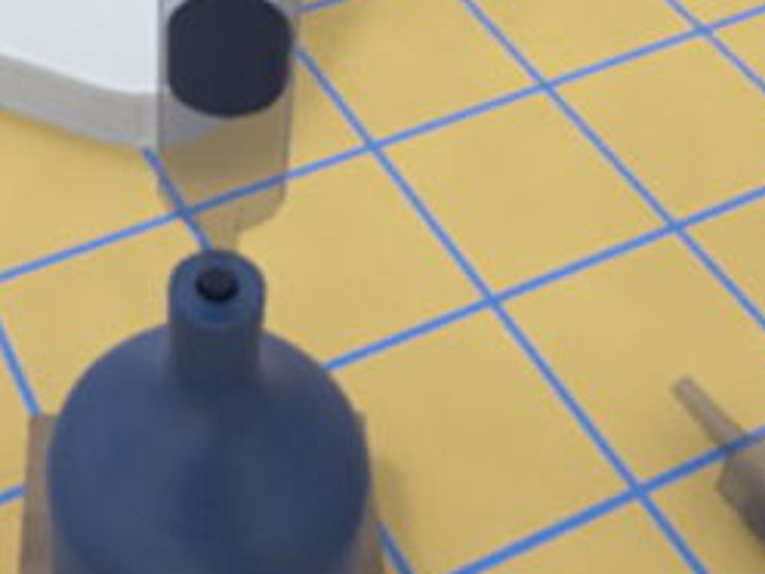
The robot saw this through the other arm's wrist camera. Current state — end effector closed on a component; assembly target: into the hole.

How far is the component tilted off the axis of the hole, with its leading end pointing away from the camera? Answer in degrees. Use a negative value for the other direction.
0
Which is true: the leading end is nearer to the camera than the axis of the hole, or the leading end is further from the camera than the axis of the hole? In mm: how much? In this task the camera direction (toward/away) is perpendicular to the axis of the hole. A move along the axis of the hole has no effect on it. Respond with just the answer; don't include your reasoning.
1.4 mm nearer
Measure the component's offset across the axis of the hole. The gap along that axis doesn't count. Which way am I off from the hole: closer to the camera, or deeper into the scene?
Closer to the camera.
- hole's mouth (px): (217, 285)
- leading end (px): (217, 278)
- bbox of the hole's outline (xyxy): [194, 267, 239, 303]
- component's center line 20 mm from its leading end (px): (222, 159)
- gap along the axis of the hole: 3.0 mm
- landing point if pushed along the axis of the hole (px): (216, 295)
